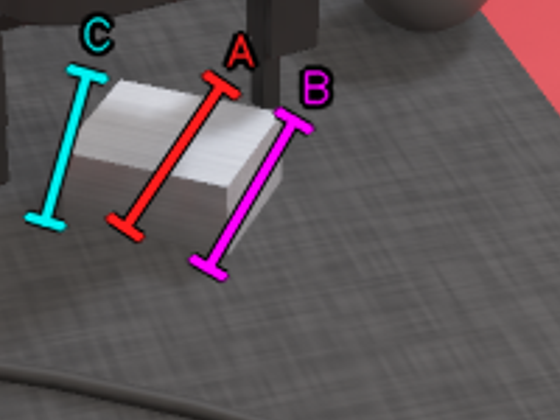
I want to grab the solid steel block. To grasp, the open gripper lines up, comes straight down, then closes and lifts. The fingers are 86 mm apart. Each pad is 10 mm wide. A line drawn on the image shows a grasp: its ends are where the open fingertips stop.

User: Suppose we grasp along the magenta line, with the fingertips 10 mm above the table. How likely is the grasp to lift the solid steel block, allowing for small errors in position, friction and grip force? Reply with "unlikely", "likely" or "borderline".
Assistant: likely
